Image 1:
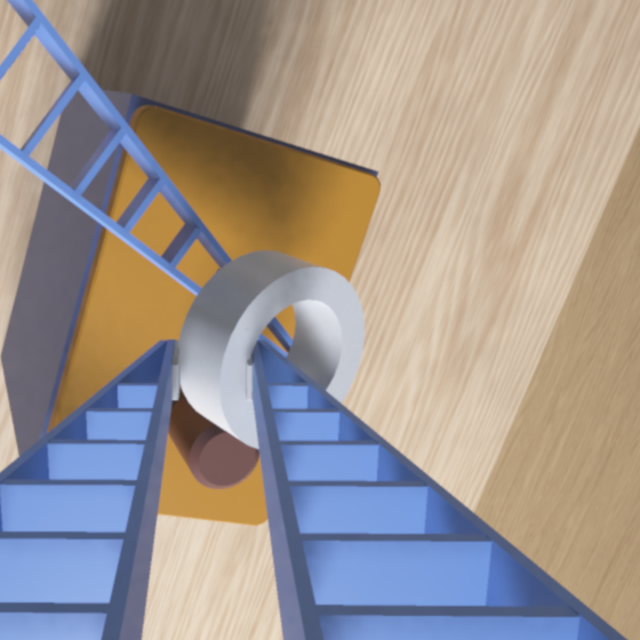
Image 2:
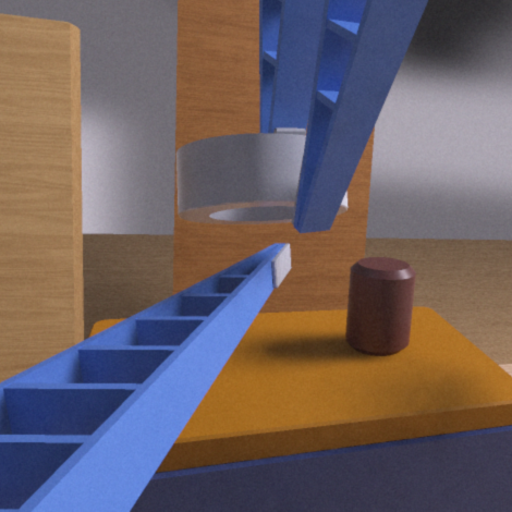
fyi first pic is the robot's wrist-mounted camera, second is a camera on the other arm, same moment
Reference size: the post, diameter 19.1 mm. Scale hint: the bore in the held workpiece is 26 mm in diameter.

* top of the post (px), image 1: (227, 459)
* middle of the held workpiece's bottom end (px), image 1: (251, 338)
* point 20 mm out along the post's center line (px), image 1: (256, 498)
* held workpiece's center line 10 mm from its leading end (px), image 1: (281, 353)
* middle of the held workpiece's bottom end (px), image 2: (266, 214)
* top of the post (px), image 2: (383, 263)
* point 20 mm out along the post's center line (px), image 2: (389, 195)
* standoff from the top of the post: 15.9 mm
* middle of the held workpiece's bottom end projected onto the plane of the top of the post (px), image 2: (263, 277)
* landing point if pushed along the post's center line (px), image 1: (227, 317)

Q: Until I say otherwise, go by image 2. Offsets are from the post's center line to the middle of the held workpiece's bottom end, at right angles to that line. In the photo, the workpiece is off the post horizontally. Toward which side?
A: The left side

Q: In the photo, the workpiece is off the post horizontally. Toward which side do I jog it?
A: The right side

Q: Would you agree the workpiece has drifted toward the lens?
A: Yes

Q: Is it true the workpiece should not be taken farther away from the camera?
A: No

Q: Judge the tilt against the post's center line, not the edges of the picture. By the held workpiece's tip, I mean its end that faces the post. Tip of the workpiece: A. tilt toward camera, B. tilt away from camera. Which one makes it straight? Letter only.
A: B

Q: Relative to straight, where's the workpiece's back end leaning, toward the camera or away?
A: It's leaning away from the camera.

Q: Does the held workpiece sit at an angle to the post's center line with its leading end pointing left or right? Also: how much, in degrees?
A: 7 degrees right
